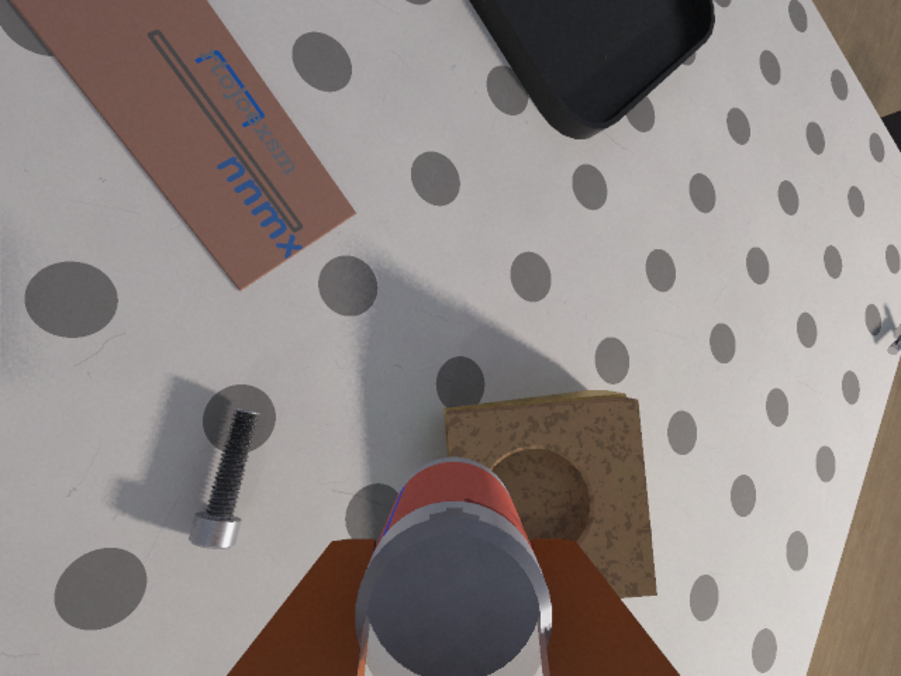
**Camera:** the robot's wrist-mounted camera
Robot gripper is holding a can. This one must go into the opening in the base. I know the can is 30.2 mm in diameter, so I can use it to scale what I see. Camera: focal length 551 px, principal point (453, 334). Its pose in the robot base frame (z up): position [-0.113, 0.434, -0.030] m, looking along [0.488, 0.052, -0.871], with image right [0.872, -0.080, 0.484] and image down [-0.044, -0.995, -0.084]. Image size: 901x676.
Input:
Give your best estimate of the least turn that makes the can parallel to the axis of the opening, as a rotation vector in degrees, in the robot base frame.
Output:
[0, 0, 0]
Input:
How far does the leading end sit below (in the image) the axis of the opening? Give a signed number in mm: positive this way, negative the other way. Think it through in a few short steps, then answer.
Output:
Leading end at (453, 515), opening at (535, 505)
Gap along the axis ≈ 41.8 mm
Pushed straight in, it lands at (454, 480)
Its miss has a component of 24.5 px toward the top of the picture
Scale that way ≈ 3.08 px/mm
Offset = 24.5 / 3.08 = 8.0 mm
So: -8.0
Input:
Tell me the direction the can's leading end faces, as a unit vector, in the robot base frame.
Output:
[0.49, 0.00, -0.87]
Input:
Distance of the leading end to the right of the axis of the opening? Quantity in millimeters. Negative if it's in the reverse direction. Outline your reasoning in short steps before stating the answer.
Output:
Leading end at (453, 515), opening at (535, 505)
Gap along the axis ≈ 41.8 mm
Pushed straight in, it lands at (454, 480)
Its miss has a component of 81.6 px to the left
Scale that way ≈ 3.04 px/mm
Offset = 81.6 / 3.04 = 26.8 mm
So: -26.8
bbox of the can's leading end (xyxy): [402, 463, 504, 568]
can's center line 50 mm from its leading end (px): (453, 600)
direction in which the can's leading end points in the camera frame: [0.00, 0.05, 1.00]
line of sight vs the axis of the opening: 16°
